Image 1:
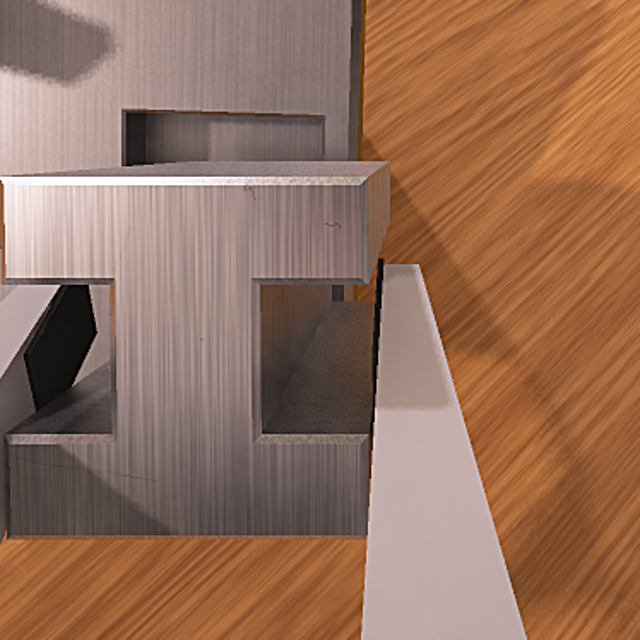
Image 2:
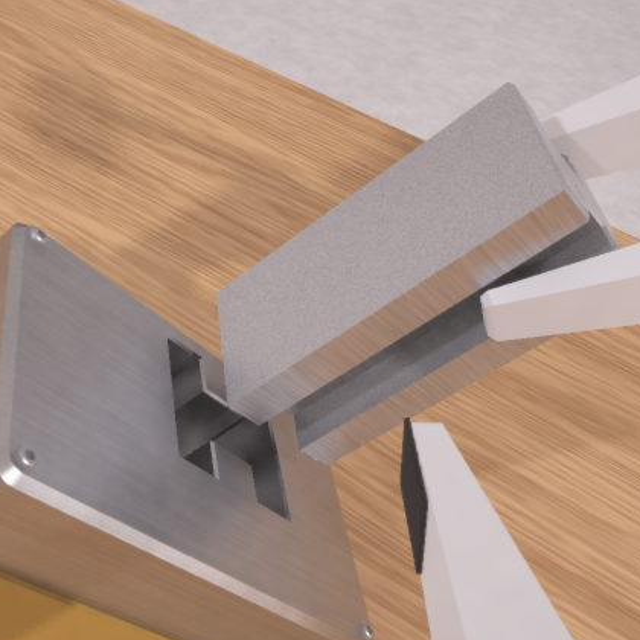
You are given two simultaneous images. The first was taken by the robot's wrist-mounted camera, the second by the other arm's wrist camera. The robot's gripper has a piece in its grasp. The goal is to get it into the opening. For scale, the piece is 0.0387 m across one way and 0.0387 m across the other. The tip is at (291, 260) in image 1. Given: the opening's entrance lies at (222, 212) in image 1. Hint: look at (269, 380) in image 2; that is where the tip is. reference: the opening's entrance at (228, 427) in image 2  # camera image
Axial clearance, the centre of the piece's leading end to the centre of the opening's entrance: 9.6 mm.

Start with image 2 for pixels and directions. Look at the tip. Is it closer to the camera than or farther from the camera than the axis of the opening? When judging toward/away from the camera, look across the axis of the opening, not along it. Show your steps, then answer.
Tip at (269, 380), opening at (228, 427)
Gap along the axis ≈ 9.6 mm
Pushed straight in, it lands at (242, 399)
Its miss has a component of 26.6 px farther from the camera
Scale that way ≈ 1.64 px/mm
Offset = 26.6 / 1.64 = 16.2 mm
Answer: Farther
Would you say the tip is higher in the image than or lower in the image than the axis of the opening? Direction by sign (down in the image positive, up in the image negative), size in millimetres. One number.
-3.9
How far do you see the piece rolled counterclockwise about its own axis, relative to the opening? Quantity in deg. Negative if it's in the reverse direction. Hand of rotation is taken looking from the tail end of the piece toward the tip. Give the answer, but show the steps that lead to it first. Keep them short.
Across its tip, its midline runs from (221, 349) to (312, 409)
Matched to the opening, that would run from (221, 348) to (312, 410)
So it's rolled about 2° counterclockwise
Answer: 2
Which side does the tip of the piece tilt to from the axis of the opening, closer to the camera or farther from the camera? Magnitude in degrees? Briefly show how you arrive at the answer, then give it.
If it were straight, the piece would be seen about 68° from end-on
It's seen about 63° from end-on
Its tail end leans 68 - 63 = 5° closer to the camera, so its tip points farther from the camera
Answer: Farther, 5°
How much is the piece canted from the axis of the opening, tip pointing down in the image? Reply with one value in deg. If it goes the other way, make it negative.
-2
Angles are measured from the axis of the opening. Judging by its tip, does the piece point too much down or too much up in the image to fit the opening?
up
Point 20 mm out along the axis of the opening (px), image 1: (210, 223)
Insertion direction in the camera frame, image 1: [-0.08, -0.08, 0.99]
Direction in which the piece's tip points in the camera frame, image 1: [0.00, -0.05, 1.00]
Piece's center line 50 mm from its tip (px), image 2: (423, 281)
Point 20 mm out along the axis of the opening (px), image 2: (289, 385)
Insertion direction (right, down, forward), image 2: [-0.77, 0.53, 0.35]
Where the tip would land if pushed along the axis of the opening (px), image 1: (293, 253)
